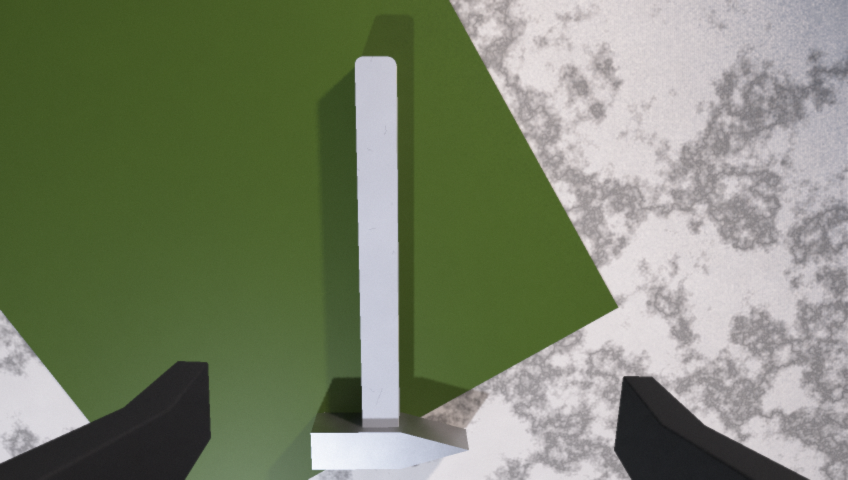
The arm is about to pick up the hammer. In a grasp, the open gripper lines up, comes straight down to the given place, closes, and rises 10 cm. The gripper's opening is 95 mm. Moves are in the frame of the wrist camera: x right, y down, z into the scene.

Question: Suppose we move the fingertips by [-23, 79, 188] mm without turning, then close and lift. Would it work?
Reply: No

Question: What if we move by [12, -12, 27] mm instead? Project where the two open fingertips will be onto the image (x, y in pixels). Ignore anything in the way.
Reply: [289, 330] and [631, 342]

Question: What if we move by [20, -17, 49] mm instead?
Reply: [330, 304] and [631, 315]

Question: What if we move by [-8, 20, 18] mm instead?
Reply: [205, 457] and [566, 468]
